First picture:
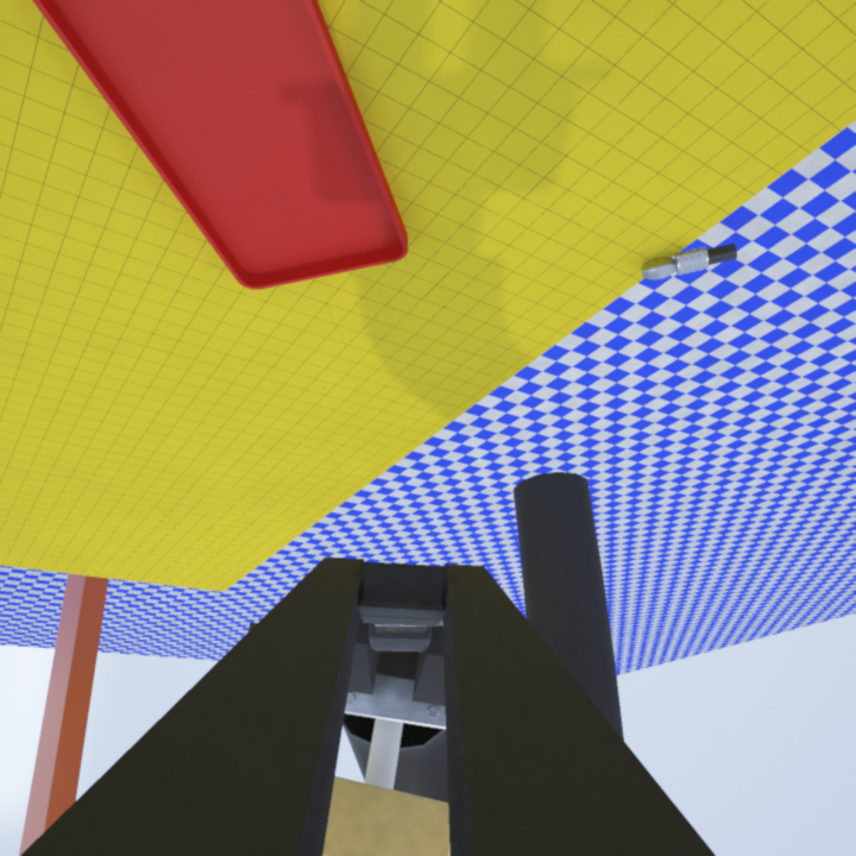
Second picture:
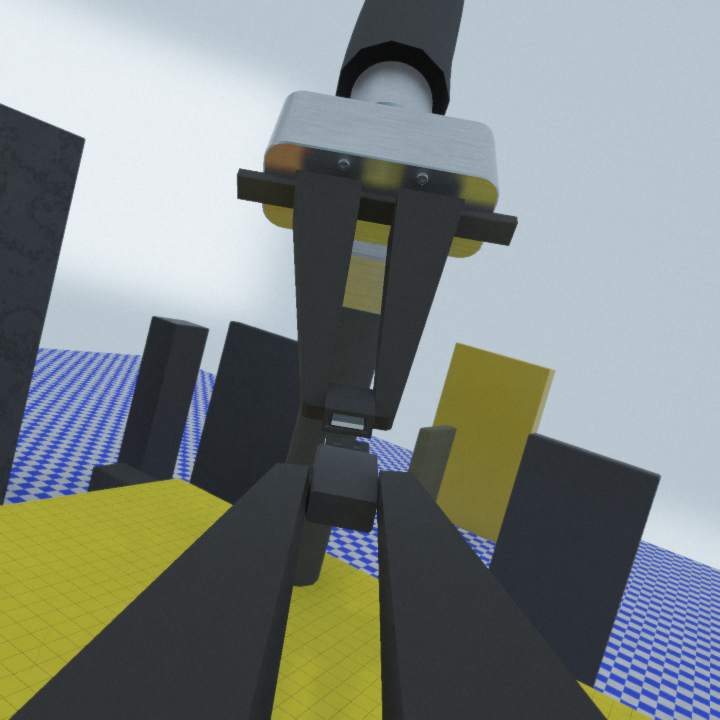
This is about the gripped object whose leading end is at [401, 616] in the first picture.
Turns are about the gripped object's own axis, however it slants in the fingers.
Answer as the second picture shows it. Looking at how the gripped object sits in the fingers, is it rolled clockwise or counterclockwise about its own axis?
clockwise
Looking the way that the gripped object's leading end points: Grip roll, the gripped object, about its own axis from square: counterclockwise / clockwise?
clockwise
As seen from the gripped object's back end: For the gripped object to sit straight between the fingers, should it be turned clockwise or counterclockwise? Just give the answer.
counterclockwise
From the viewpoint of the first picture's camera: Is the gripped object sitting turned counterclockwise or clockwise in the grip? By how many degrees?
counterclockwise, 7°
